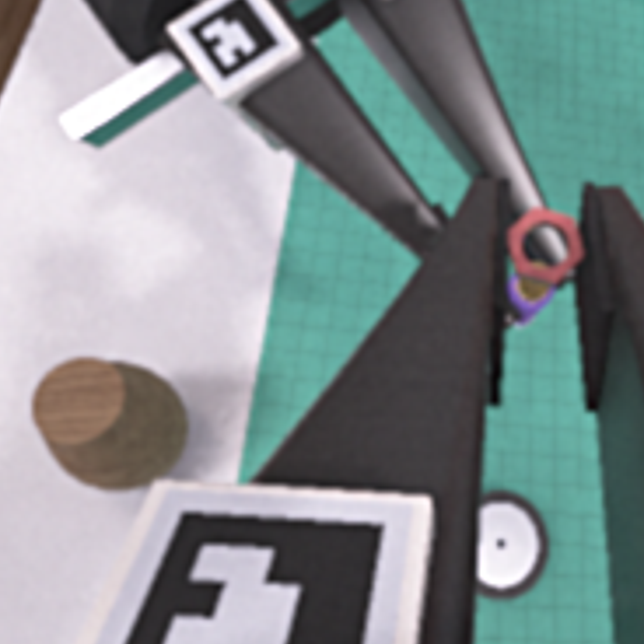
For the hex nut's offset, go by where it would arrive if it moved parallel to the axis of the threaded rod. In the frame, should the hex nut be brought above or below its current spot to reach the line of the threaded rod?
Below
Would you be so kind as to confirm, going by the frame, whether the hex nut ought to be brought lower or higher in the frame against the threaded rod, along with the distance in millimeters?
Lower, 2.3 mm
